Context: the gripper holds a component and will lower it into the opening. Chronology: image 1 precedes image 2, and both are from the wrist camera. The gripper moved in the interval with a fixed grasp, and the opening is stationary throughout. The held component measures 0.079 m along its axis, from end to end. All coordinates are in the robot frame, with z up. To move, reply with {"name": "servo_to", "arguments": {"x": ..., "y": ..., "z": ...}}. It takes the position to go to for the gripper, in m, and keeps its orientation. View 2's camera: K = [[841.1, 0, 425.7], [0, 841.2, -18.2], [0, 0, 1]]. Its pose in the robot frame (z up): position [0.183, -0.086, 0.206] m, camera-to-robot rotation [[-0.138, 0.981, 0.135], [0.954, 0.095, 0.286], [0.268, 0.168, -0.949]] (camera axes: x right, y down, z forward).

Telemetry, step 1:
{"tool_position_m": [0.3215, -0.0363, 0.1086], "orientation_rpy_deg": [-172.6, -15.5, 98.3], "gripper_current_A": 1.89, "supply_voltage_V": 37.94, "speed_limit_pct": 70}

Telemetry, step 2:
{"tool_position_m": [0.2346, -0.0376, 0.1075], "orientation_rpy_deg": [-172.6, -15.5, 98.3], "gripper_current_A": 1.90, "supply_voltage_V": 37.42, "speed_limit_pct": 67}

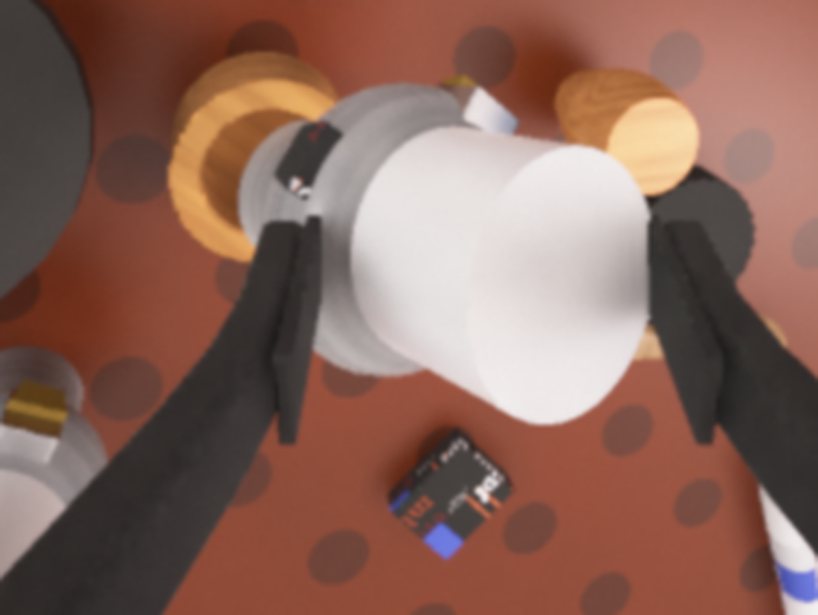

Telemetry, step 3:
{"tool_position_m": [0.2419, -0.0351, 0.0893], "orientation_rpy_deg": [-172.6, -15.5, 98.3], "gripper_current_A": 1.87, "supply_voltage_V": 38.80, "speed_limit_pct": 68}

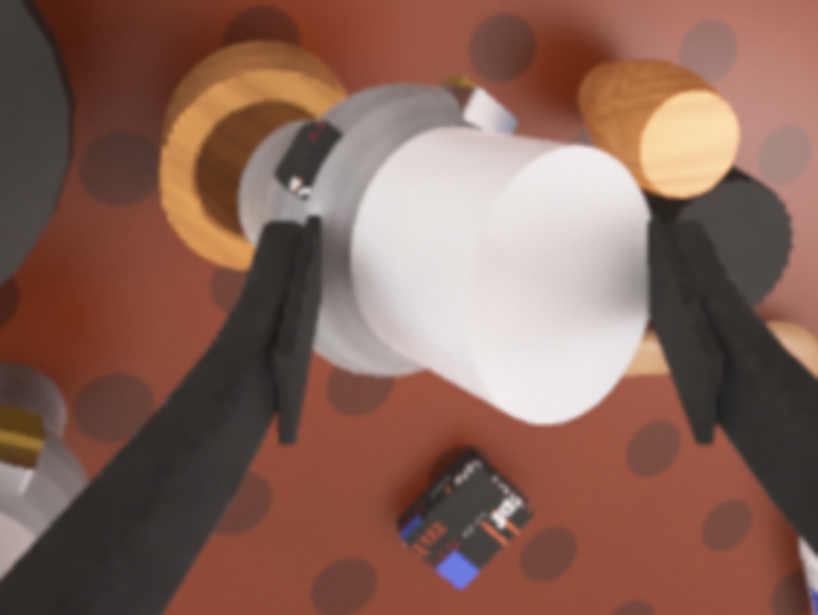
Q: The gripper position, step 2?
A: [0.2346, -0.0376, 0.1075]

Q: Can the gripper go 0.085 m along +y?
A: {"name": "servo_to", "arguments": {"x": 0.2419, "y": 0.0499, "z": 0.0893}}
